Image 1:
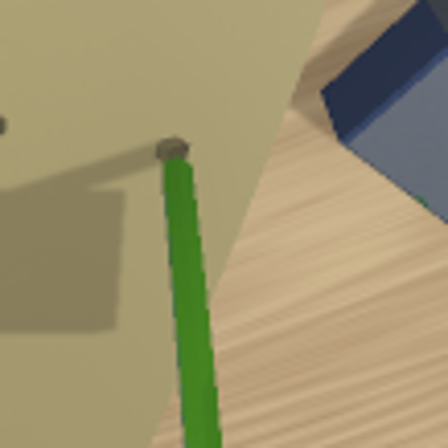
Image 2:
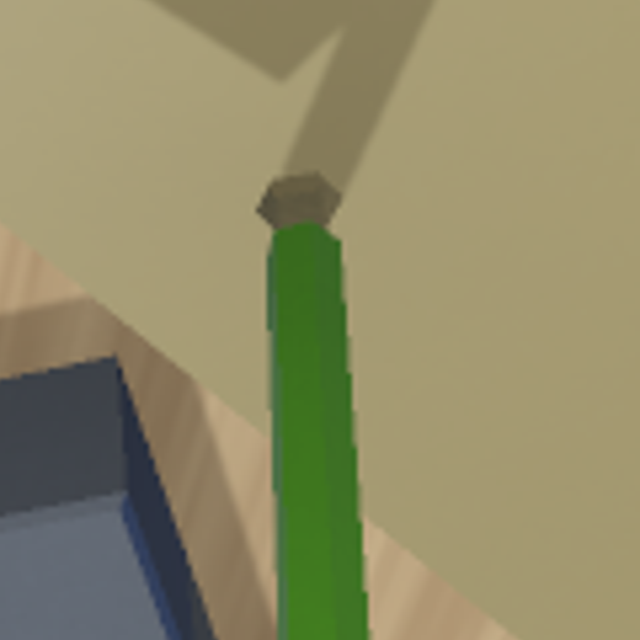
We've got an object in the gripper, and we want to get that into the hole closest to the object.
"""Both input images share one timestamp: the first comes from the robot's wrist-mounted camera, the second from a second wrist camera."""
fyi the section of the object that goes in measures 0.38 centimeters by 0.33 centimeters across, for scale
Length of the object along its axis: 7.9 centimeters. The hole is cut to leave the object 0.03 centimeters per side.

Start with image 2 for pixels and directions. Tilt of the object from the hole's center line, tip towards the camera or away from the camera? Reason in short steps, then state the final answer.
Tip at [303, 248]
20 mm back along its center line: [318, 536]
If it were straight, that would be at [353, 561]
The difference has a component of 28.2 px towards the camera
At about 15.47 px/mm, that's 28.2 / 15.47 = 1.8 mm
Its back end leans asin(1.8 / 20) = 5° that way, so its tip points away from the camera
Answer: away
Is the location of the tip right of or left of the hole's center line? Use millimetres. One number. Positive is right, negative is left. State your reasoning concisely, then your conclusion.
Tip at [303, 248], hole at [299, 204]
Gap along the axis ≈ 3.1 mm
Pushed straight in, it lands at [296, 206]
Its miss has a component of 3.2 px left
Scale that way ≈ 20.41 px/mm
Offset = 3.2 / 20.41 = 0.2 mm
Answer: -0.2
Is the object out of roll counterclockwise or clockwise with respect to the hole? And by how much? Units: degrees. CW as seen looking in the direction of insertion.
10° counterclockwise
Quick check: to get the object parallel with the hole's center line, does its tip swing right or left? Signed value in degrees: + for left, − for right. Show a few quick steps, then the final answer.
Tip at [303, 248]
20 mm back along its center line: [318, 536]
If it were straight, that would be at [353, 561]
The difference has a component of 30.6 px left
At about 23.82 px/mm, that's 30.6 / 23.82 = 1.3 mm
Its back end leans asin(1.3 / 20) = 4° that way, so its tip points right
Answer: 4
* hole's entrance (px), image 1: [172, 150]
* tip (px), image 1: [176, 167]
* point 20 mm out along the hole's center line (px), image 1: [190, 270]
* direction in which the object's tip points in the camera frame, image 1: [0.01, -0.75, 0.66]
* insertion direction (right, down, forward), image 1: [0.00, -0.67, 0.74]
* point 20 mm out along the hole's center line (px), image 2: [348, 505]
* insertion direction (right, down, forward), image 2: [0.00, -0.67, 0.74]
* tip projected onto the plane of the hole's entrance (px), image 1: [173, 150]
